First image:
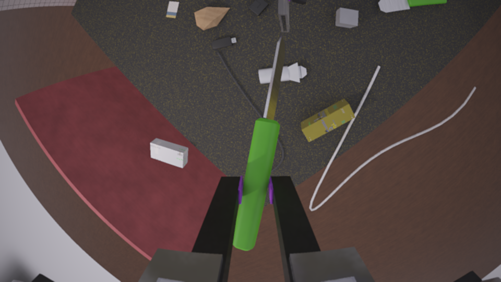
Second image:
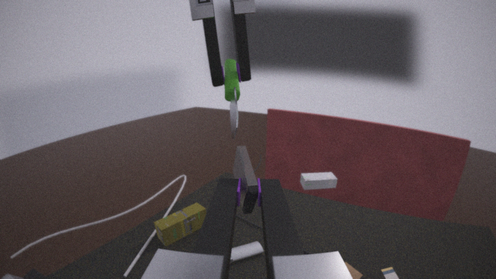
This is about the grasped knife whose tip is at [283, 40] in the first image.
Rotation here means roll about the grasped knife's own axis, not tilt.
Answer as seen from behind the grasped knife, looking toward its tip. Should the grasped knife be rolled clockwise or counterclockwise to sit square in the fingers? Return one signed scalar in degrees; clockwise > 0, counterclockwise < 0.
15.7
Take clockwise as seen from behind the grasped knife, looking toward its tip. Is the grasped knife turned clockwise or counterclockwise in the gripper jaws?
counterclockwise
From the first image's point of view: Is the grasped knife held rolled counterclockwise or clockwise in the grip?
counterclockwise
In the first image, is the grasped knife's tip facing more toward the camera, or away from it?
away
